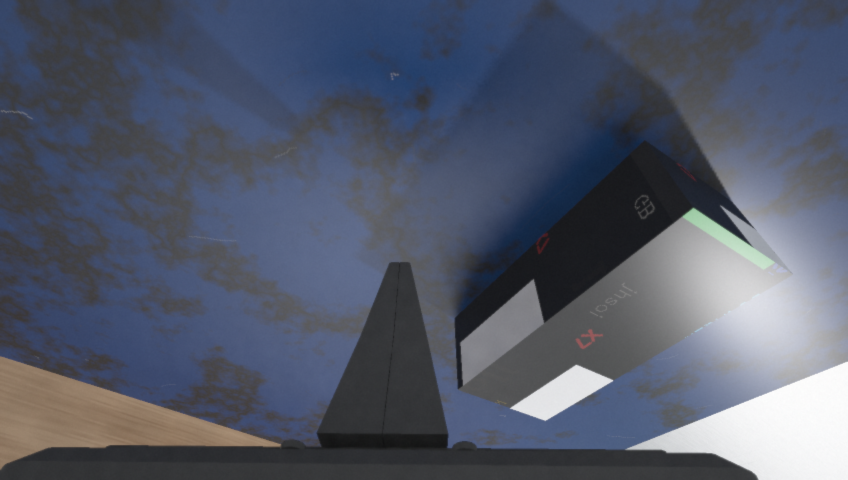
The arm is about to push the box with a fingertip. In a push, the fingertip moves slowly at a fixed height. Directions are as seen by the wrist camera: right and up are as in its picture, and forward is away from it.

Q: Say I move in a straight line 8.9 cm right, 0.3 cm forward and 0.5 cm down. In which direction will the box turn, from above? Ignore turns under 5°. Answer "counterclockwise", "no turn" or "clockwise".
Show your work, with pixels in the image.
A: The push goes from (400, 265) to (658, 279).
In the image, it goes mostly right.
The center of mass is at (587, 301). Projected to the push's height, it's at (595, 324).
The push's line passes above the center of mass.
Pushing right, above the center of mass, turns it clockwise.
Answer: clockwise
